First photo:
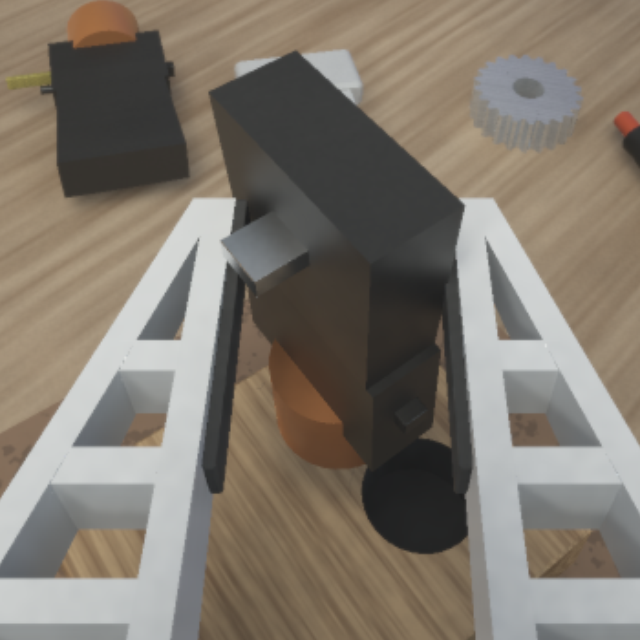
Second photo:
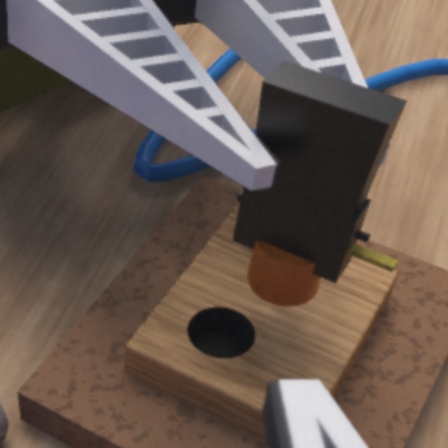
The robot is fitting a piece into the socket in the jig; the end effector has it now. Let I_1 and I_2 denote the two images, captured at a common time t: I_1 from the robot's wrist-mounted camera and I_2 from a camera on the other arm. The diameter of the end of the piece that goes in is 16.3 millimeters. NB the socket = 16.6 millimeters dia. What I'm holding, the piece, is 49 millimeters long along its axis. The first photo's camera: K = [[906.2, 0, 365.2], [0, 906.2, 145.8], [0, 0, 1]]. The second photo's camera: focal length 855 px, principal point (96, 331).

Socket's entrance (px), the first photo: (421, 493)
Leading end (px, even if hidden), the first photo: (340, 410)
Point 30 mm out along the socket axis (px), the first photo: (448, 374)
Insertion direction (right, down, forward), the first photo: [-0.06, 0.72, 0.69]
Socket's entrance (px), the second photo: (221, 332)
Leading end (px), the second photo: (282, 283)
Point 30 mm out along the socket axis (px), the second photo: (236, 241)
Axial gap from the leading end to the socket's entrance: 16 mm
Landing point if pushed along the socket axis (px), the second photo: (271, 328)
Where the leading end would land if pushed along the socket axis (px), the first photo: (335, 469)
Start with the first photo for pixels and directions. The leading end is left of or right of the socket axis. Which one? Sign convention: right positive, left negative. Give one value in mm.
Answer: -12
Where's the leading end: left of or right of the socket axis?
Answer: Left
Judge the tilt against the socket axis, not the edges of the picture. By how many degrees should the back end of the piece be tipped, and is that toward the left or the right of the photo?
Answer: 3°, toward the right.
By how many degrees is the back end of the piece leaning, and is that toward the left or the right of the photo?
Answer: 3°, toward the left.
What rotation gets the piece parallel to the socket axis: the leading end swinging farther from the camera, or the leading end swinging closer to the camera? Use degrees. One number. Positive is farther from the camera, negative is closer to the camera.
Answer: -3
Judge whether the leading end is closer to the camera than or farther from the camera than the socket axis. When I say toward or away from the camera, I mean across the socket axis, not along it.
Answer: Farther
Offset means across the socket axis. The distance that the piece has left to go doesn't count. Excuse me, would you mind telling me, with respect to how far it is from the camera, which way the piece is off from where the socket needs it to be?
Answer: Too far from the camera
